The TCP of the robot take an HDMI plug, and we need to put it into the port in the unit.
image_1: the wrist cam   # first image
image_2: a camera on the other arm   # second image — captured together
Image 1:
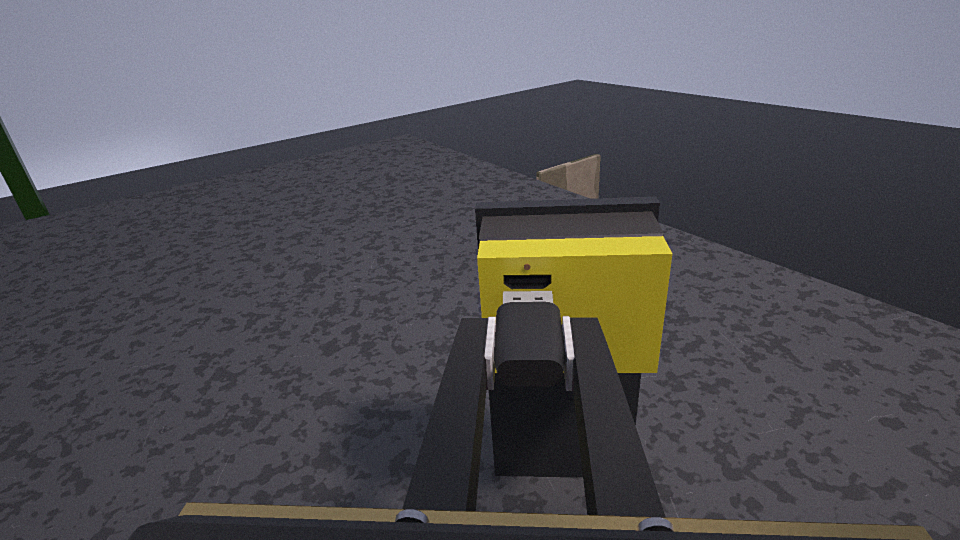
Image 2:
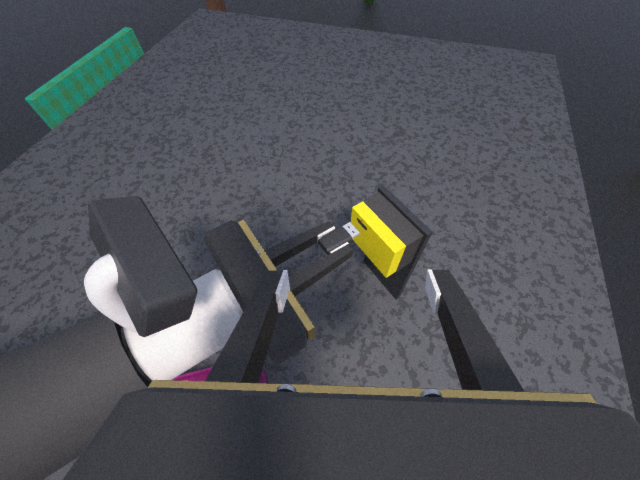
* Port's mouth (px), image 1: (527, 281)
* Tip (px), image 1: (527, 297)
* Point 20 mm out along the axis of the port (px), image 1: (527, 319)
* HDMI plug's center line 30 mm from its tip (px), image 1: (529, 363)
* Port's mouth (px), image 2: (361, 224)
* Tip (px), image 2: (354, 228)
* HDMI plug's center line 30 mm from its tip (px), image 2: (326, 245)
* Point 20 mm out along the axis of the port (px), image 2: (343, 234)
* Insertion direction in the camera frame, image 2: [0.83, -0.47, 0.30]
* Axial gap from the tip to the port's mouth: 7.4 mm
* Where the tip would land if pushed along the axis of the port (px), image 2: (361, 224)
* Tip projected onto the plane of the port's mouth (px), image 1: (527, 284)
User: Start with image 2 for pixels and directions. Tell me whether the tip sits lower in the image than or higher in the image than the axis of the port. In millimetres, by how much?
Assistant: Lower, 0.4 mm
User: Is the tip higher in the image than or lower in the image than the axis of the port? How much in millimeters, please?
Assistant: Lower, 0.4 mm
